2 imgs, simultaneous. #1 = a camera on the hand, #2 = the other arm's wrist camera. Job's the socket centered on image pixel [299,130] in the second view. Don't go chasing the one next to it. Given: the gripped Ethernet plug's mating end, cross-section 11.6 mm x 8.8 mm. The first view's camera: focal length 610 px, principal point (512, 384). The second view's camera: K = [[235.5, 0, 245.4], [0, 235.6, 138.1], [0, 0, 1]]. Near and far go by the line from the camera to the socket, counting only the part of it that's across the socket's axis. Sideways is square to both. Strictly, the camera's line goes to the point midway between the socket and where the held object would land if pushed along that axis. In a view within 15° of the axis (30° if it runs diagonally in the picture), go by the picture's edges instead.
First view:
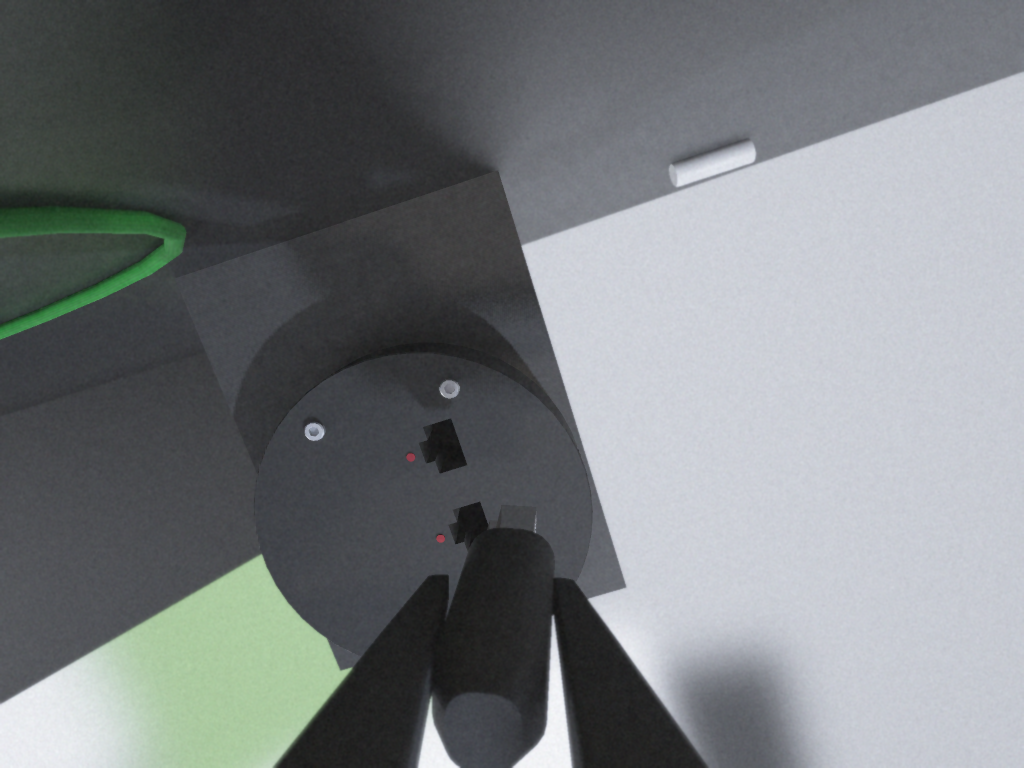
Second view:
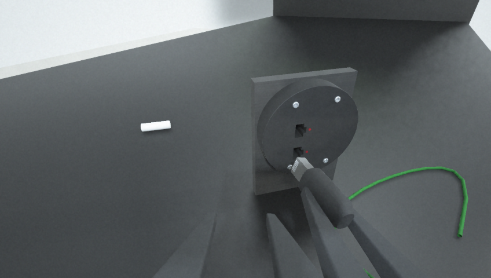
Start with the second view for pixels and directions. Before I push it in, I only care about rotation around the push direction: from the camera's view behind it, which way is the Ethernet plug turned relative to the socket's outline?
Clockwise
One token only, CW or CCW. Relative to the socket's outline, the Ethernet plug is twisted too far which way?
CW
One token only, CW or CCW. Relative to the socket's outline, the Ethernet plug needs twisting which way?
CCW
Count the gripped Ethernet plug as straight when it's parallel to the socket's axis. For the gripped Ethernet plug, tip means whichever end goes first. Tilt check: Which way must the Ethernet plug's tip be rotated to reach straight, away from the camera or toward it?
The tip must be rotated 3° away from the camera.
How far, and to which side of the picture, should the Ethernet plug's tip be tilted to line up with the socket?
5° to the right
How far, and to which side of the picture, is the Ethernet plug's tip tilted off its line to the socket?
5° to the left
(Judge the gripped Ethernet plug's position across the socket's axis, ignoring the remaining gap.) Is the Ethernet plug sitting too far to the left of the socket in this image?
Yes
